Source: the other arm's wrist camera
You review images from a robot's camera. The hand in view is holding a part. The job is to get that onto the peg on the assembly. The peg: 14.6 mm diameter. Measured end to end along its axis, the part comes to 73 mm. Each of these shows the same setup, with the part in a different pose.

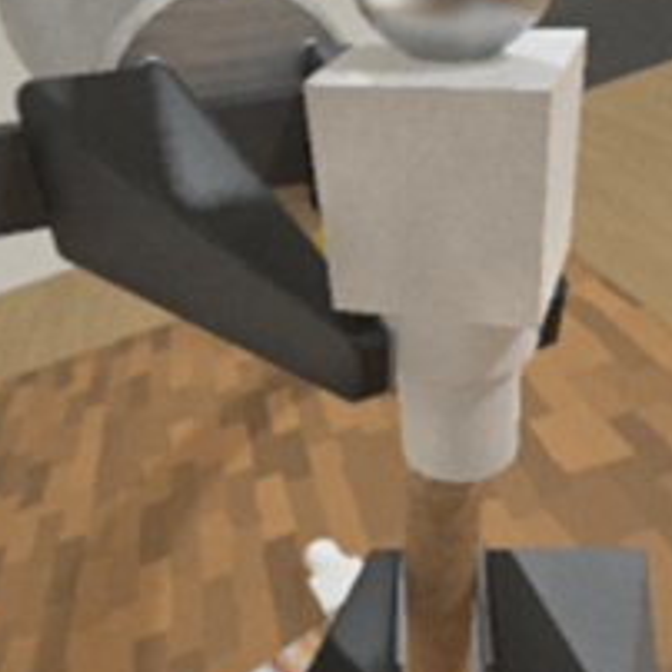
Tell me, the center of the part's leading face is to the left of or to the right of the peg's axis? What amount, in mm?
right, 2.7 mm
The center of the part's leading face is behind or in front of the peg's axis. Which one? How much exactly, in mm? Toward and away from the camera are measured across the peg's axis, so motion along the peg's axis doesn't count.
in front, 4.3 mm
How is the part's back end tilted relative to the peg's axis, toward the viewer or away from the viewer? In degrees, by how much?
0 deg
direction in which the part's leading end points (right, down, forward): [0.06, 0.73, 0.68]

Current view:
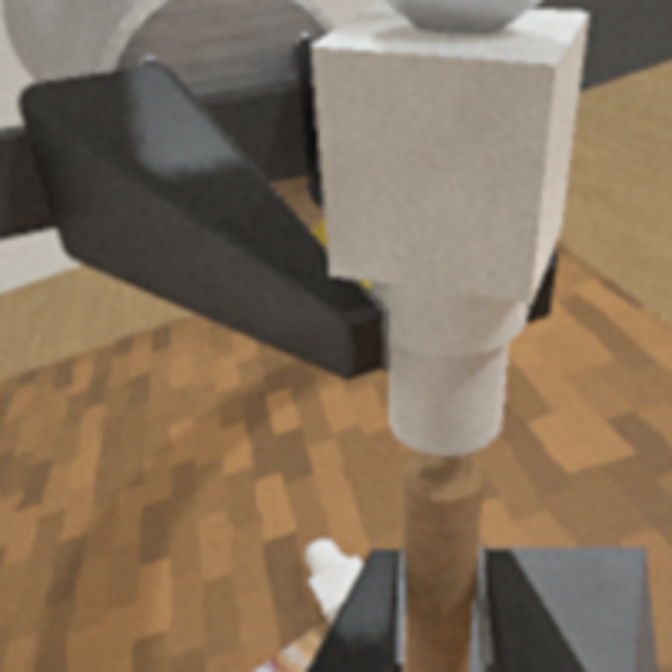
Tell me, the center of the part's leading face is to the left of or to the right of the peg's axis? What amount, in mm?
0.0 mm
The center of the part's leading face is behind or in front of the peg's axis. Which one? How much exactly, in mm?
0.0 mm
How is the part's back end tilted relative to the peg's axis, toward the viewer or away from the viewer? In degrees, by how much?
0 deg
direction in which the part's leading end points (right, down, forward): [0.01, 0.73, 0.69]

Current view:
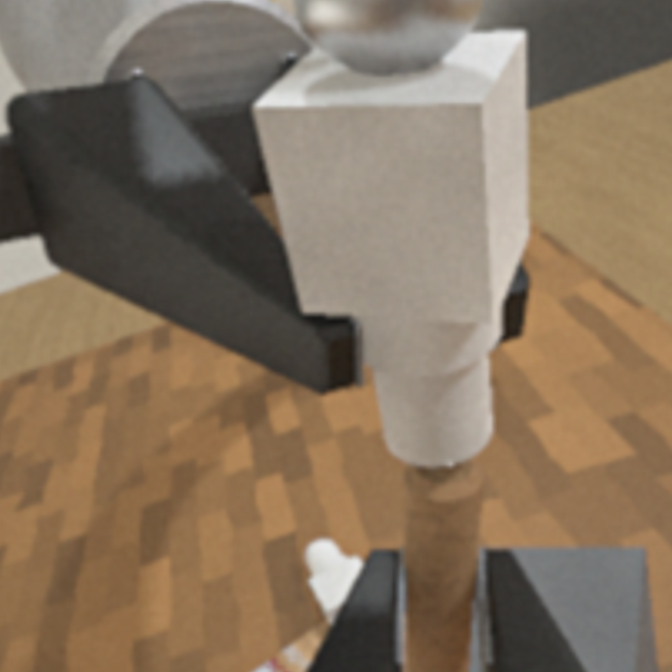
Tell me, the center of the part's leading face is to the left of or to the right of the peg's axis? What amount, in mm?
left, 1.2 mm
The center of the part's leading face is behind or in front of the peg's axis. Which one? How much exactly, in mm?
behind, 2.0 mm
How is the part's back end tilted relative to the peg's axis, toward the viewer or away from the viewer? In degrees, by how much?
toward, 3 deg
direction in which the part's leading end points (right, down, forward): [0.12, 0.69, 0.71]

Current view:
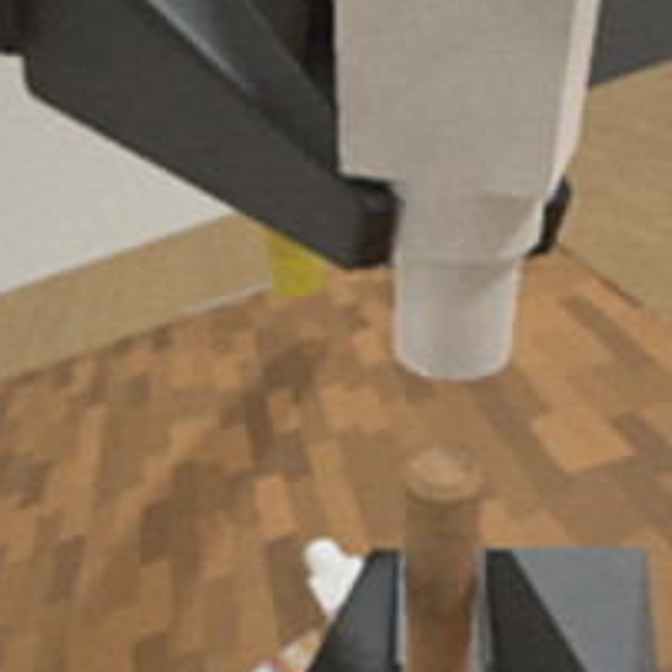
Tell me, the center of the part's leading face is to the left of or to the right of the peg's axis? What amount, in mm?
right, 0.7 mm
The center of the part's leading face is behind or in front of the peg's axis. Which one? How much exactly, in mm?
behind, 4.8 mm
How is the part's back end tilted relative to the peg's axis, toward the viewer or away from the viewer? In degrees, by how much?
away, 2 deg
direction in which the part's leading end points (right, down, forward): [-0.02, 0.75, 0.66]

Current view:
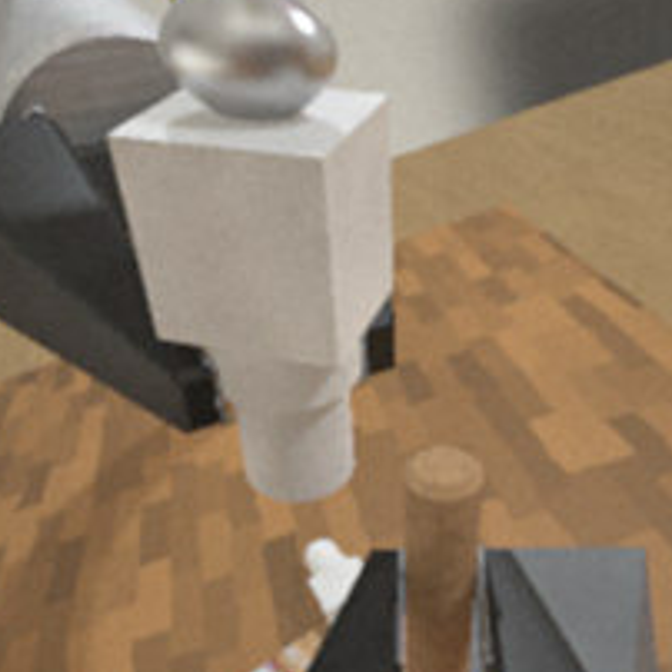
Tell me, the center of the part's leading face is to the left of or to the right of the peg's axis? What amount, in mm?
left, 25.5 mm
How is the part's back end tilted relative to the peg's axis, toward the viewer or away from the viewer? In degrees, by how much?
0 deg
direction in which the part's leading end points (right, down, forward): [0.01, 0.73, 0.69]

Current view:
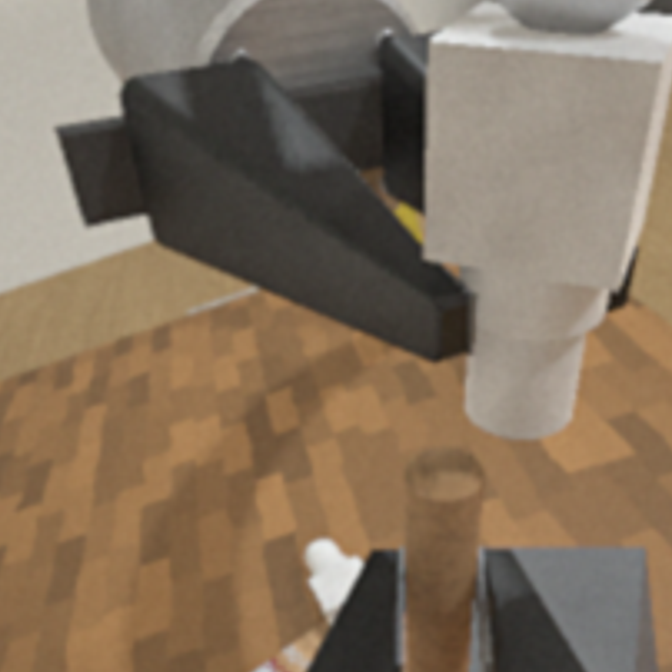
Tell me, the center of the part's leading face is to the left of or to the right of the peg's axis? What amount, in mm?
right, 12.4 mm
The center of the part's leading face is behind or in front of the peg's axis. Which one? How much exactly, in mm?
behind, 7.3 mm
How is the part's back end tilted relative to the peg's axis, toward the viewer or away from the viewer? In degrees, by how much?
away, 1 deg
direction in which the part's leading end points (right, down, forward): [0.00, 0.74, 0.68]

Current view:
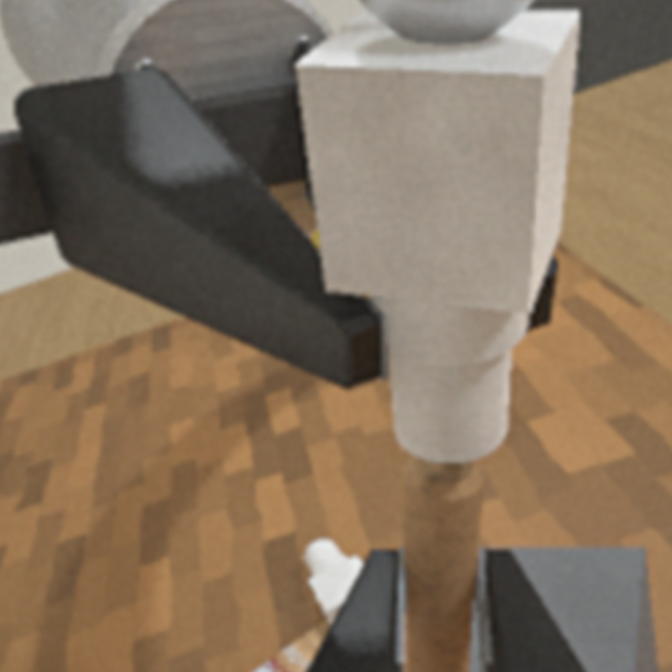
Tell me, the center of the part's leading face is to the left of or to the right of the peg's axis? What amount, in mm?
right, 0.9 mm
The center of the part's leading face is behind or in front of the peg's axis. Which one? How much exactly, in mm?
in front, 1.4 mm
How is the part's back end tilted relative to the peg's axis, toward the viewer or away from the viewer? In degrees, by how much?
toward, 2 deg
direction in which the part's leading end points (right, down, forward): [0.05, 0.71, 0.70]
